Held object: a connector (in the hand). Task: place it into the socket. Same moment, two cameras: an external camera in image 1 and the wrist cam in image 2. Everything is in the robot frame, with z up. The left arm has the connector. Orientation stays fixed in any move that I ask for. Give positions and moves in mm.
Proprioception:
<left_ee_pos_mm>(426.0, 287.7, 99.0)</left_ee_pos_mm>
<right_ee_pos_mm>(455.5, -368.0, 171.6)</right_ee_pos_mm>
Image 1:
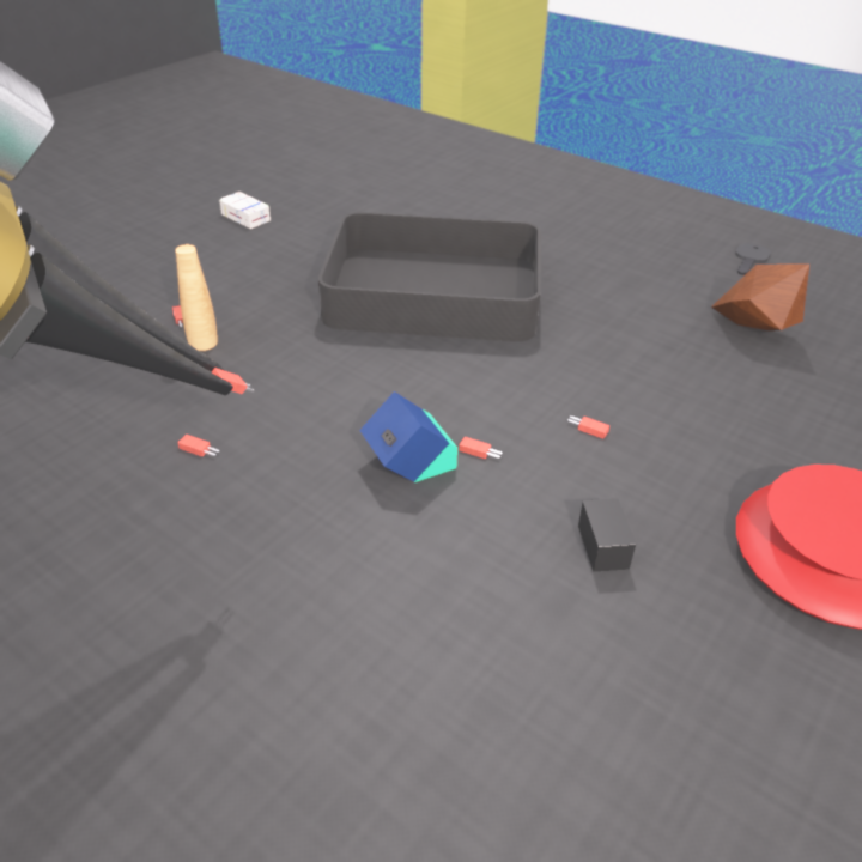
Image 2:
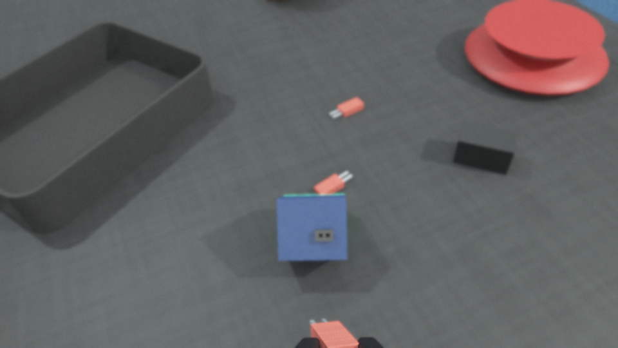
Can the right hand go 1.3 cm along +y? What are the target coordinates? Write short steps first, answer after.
Now at (455.5, -368.0, 171.6)
Move by (0.0, 13.0, 0.0)
x: 455.5 + 0.0 = 455.5
y: -368.0 + 13.0 = -355.0
z: 171.6 + 0.0 = 171.6
Final answer: (455.5, -355.0, 171.6)
